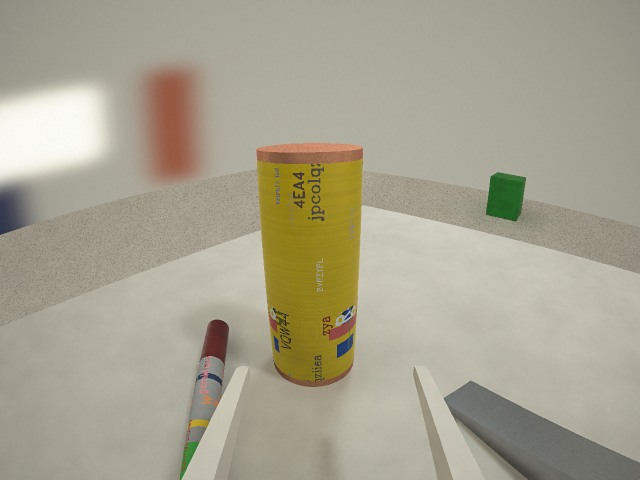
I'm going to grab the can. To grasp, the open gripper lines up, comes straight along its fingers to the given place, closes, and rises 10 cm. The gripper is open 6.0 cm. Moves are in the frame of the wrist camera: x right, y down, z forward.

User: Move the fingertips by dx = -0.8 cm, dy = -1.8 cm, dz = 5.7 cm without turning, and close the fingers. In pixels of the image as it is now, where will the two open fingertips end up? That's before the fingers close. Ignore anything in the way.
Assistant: [256, 296] and [370, 297]

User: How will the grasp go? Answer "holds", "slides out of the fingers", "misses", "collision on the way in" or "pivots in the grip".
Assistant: slides out of the fingers

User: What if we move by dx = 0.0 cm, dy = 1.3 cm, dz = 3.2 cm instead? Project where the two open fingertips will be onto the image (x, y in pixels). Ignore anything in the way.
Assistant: [265, 369] and [393, 369]

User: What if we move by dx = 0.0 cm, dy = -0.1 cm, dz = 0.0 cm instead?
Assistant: [249, 367] and [413, 366]
